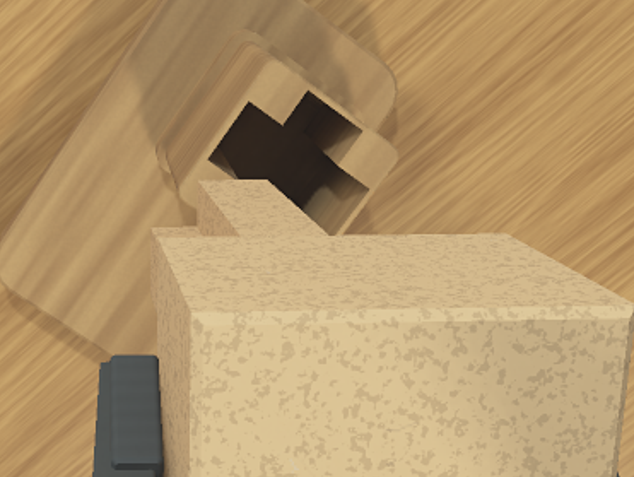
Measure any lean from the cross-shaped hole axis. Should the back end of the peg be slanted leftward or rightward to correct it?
It should be slanted leftward.
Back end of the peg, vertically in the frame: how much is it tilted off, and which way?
2°, up
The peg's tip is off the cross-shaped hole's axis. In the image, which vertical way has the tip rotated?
Down
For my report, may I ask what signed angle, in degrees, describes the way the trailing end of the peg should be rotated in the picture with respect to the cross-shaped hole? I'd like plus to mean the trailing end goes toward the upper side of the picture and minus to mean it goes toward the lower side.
-2°
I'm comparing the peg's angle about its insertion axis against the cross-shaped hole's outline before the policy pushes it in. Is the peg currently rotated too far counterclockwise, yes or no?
Yes.
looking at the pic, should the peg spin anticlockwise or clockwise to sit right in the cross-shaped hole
clockwise
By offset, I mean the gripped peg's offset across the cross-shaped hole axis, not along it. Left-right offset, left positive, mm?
15.2 mm
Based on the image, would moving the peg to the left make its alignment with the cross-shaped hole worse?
Yes
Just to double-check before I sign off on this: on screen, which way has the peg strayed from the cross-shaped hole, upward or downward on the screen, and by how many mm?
Downward, 10.6 mm
